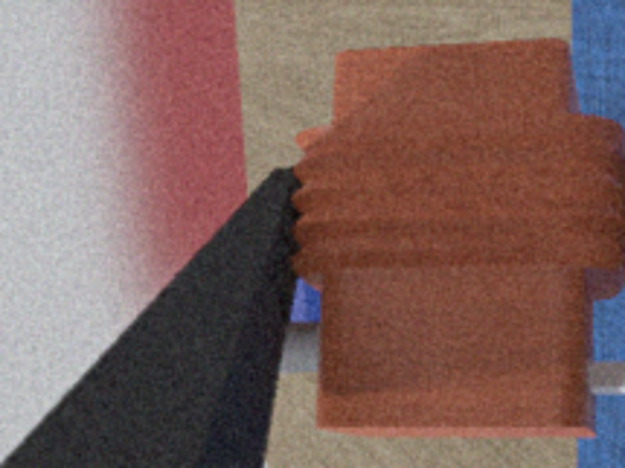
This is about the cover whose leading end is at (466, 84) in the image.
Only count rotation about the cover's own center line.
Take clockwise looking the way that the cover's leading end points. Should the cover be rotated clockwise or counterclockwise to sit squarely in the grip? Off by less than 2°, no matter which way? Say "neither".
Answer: Clockwise
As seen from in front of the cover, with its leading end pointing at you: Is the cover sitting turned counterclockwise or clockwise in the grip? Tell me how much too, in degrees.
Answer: Clockwise, 9°
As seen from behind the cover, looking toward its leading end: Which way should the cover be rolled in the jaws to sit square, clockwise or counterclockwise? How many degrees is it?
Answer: Clockwise, 9°
